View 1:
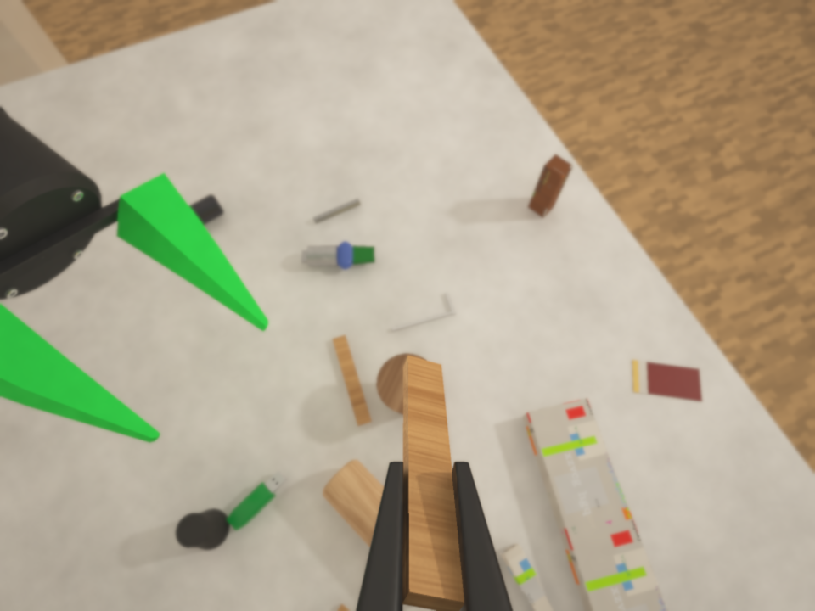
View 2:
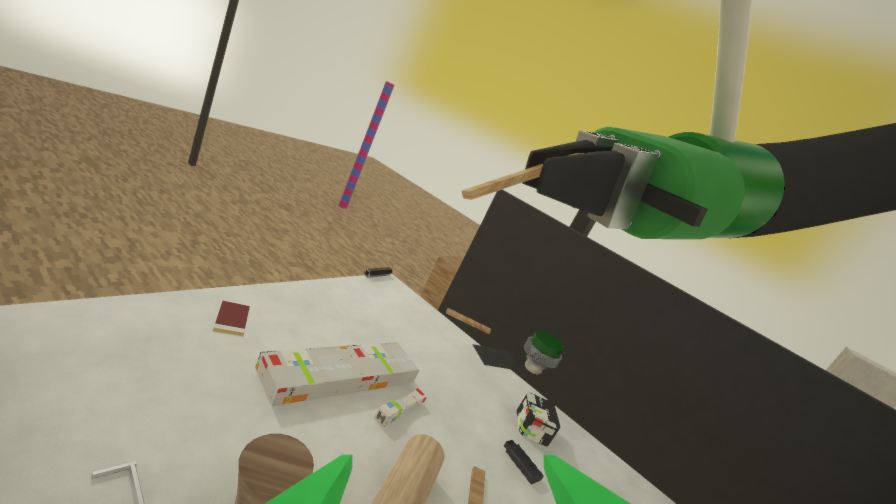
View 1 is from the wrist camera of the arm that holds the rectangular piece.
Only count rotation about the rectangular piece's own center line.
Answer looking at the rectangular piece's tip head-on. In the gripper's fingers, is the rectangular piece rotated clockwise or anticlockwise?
Anticlockwise
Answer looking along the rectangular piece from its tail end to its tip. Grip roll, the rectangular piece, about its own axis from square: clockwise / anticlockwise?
Clockwise
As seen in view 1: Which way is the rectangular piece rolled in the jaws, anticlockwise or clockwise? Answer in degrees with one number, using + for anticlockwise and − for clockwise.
-19
